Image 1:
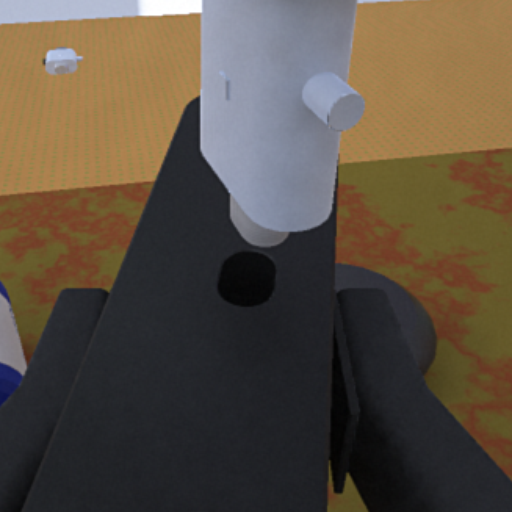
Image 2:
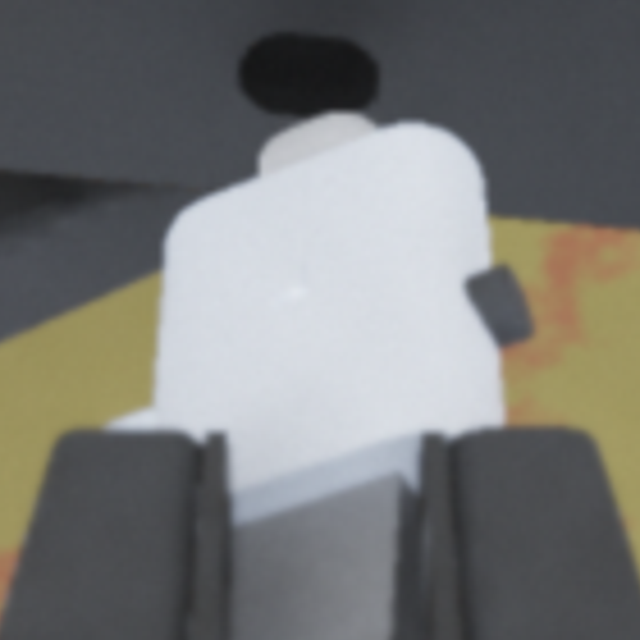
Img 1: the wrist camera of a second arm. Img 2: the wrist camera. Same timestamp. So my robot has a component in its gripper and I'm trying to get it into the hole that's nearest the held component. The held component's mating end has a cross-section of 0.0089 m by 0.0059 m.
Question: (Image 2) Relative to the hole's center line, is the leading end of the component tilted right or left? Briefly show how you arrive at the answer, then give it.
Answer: Leading end at (322, 154)
30 mm back along its center line: (323, 466)
If it were straight, that would be at (309, 459)
The difference has a component of 14.4 px right
At about 17.91 px/mm, that's 14.4 / 17.91 = 0.8 mm
Its back end leans asin(0.8 / 30) = 2° that way, so its leading end points left
Answer: left

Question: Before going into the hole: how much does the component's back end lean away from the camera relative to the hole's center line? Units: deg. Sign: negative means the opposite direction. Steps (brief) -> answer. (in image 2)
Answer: If it were straight, the component would be seen about 35° from end-on
It's seen about 36° from end-on
Its back end leans 36 - 35 = 1° away from the camera, so its leading end points toward the camera
Answer: 1

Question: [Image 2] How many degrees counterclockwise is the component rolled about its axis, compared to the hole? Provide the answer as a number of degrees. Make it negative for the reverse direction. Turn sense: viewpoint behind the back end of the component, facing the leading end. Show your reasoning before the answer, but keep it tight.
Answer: Across its leading end, its midline runs from (267, 175) to (377, 132)
Matched to the hole, that would run from (261, 149) to (382, 159)
So it's rolled about 32° counterclockwise
Answer: 32

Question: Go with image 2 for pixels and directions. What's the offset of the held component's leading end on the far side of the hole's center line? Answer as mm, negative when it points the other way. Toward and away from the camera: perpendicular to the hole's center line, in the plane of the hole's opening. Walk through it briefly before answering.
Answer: Image 2: leading end at (322, 154), hole at (308, 79)
Image 1: leading end at (258, 224), hole at (247, 276)
Let g be the gap along the axis, d the offset away from image 2's camera, and s the offset to the right in image 2
s ≈ 1.2 mm
In image 2 it looks 5.1 mm out along the axis: 0.54 g + 0.84 d - 0.01 s = 5.1
In image 1 it looks 6.3 mm out along the axis: 0.71 g - 0.03 d + 0.7 s = 6.3
Solving: g = 7.7 mm, d = 1.1 mm
Answer: 1.1
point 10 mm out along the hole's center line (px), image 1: (249, 215)
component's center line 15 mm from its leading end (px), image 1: (265, 115)
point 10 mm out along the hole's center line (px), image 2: (304, 158)
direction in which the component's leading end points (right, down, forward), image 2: [0.02, -0.57, 0.82]
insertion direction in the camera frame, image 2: [0.04, -0.56, 0.83]
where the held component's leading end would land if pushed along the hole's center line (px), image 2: (324, 93)
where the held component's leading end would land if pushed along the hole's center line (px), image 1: (257, 270)
